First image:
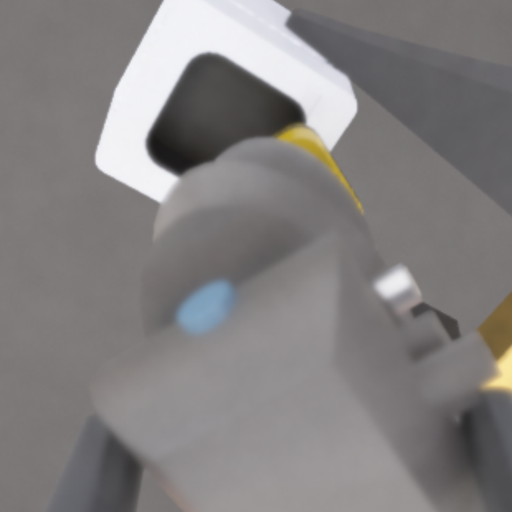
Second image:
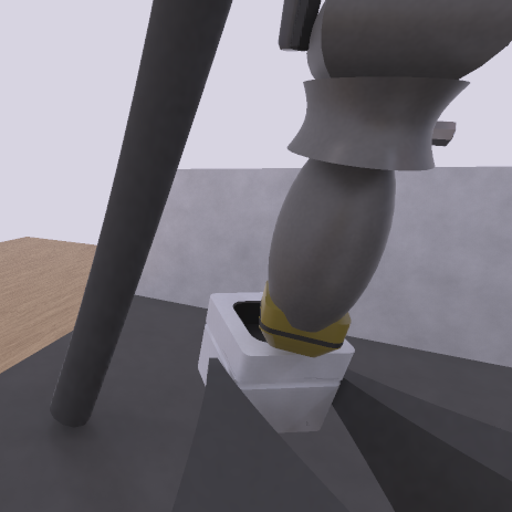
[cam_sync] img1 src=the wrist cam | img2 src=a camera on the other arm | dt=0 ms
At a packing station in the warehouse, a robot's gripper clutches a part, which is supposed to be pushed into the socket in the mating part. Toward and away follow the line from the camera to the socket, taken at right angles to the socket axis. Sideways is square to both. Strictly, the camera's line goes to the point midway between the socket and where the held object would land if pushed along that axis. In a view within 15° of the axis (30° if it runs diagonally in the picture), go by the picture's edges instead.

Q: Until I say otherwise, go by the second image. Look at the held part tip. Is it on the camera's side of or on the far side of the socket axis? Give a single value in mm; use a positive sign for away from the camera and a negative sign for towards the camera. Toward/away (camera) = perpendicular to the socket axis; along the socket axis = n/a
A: -9.5
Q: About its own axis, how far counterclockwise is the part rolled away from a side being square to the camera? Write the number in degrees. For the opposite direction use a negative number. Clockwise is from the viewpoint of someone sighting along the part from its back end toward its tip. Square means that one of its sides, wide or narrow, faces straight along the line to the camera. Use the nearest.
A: 11
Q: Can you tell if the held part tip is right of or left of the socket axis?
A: Right
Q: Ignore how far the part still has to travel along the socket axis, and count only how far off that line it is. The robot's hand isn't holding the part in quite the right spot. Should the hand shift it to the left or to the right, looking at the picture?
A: It should shift it to the left.
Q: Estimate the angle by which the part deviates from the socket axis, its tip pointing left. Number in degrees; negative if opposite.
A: 0
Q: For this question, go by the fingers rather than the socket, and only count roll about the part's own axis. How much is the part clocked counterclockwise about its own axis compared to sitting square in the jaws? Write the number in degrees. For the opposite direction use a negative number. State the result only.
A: 28
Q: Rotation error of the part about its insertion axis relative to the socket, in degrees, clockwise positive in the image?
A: +26
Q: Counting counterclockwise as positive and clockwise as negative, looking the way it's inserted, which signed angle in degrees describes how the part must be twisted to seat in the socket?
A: 26°
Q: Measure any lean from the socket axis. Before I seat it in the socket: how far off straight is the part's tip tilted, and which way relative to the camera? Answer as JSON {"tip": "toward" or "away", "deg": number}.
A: {"tip": "toward", "deg": 4}
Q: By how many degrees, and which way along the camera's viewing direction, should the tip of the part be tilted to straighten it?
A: 4° away from the camera
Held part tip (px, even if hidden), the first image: (286, 186)
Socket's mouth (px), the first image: (226, 133)
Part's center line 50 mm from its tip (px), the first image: (298, 363)
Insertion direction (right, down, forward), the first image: [-0.11, -0.56, 0.82]
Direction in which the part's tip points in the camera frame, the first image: [-0.08, -0.51, 0.86]
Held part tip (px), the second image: (291, 339)
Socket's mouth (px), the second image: (275, 319)
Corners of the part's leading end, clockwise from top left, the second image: (267, 322), (315, 333), (319, 359), (267, 346)
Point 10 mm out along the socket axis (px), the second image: (284, 287)
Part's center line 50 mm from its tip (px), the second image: (367, 107)
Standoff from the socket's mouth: 2.0 mm
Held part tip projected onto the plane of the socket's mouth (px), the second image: (289, 346)
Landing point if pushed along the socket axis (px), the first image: (286, 180)
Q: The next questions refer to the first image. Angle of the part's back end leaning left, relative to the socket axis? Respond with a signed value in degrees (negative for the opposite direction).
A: 1
